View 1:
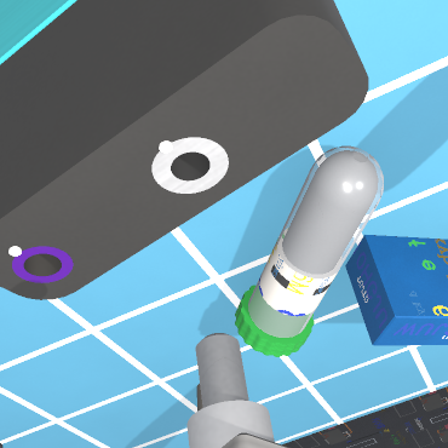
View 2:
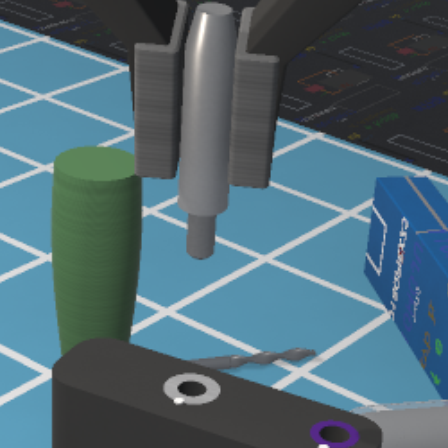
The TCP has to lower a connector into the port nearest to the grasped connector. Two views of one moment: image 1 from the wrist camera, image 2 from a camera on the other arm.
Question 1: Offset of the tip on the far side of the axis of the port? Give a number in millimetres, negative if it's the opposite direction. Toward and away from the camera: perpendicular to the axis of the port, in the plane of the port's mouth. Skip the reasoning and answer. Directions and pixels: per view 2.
-1.4
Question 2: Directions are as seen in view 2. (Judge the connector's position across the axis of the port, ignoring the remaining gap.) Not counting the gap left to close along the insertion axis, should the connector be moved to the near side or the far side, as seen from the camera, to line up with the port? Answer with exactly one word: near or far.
far
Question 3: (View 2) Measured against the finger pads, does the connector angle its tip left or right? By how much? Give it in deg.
0°
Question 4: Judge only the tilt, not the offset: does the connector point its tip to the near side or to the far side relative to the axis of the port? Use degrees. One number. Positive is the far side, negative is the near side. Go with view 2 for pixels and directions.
2
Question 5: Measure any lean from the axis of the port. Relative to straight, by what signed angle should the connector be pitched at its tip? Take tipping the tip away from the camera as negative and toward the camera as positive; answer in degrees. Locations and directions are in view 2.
+2°
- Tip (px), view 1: (216, 341)
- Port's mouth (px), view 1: (190, 166)
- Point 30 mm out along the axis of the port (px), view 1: (223, 330)
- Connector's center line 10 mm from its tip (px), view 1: (227, 412)
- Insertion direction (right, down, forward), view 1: [-0.19, -0.79, 0.58]
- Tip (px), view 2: (199, 254)
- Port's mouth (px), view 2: (192, 388)
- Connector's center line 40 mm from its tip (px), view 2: (211, 59)
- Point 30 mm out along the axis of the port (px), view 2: (200, 260)
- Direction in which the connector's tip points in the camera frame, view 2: [-0.08, 0.83, 0.56]
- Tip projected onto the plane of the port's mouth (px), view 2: (191, 392)
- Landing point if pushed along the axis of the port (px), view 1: (182, 163)
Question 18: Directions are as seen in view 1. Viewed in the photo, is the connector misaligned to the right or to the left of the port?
Left
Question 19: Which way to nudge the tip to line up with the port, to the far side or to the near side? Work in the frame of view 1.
Far side
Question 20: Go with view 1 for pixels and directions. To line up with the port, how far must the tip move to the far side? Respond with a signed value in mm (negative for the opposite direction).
0.8
